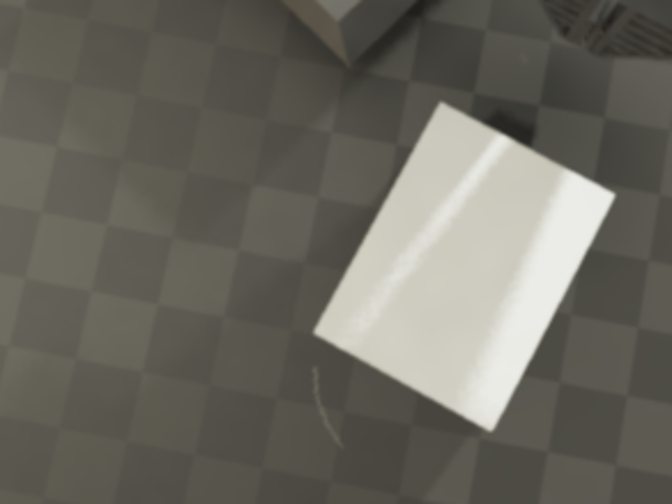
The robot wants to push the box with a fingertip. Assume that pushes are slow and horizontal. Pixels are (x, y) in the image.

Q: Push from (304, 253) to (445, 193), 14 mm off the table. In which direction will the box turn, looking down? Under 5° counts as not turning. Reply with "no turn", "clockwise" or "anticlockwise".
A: clockwise
